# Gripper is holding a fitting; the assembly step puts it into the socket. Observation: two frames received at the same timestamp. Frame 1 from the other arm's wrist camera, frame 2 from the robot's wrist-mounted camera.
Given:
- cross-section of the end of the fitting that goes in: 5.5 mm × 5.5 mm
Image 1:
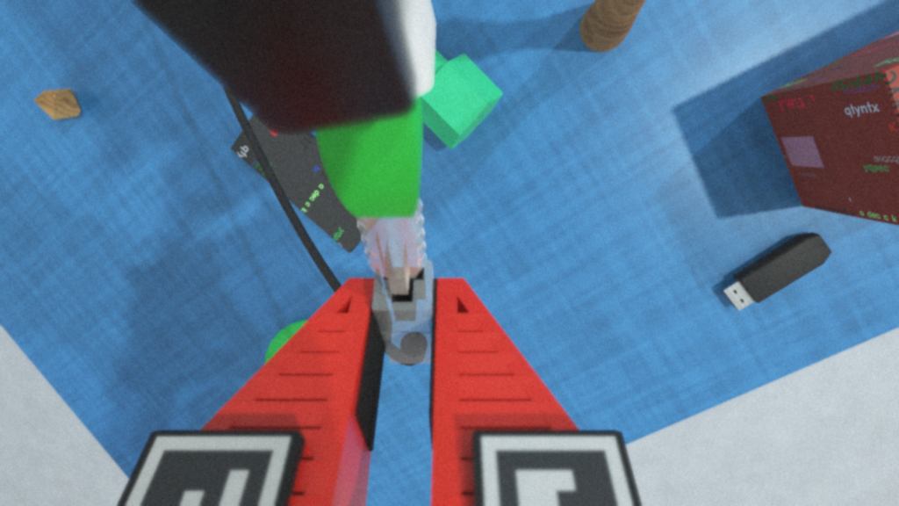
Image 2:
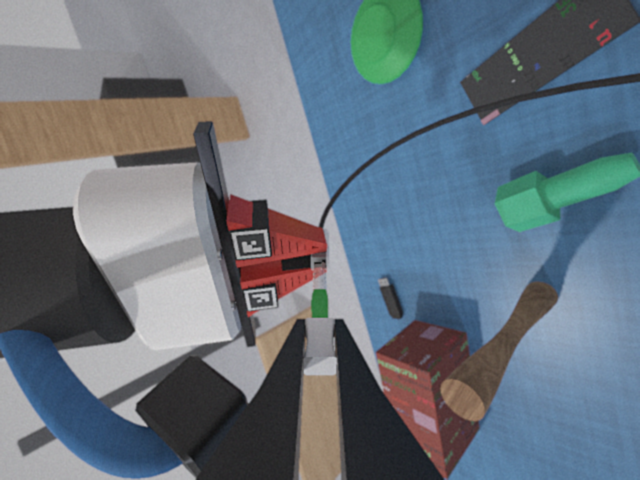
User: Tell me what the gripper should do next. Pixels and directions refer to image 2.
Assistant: It's lined up and straight, so push it straight in.
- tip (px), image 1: (401,283)
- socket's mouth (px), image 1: (403,284)
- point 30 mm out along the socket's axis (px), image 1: (375,127)
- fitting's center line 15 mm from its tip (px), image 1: (390,221)
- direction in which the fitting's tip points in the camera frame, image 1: [0.00, 0.56, 0.83]
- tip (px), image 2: (319,265)
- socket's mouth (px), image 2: (320,264)
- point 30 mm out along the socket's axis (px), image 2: (320,312)
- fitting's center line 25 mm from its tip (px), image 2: (319,304)
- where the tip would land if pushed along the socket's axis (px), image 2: (319,263)
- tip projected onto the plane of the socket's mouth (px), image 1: (402,285)
